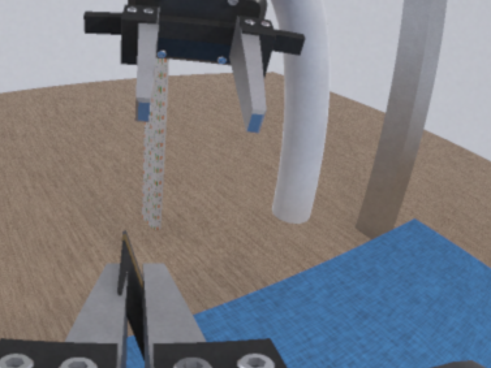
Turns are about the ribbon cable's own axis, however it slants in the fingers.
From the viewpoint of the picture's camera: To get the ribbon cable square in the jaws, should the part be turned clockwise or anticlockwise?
Clockwise

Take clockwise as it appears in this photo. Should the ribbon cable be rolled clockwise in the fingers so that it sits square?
Yes
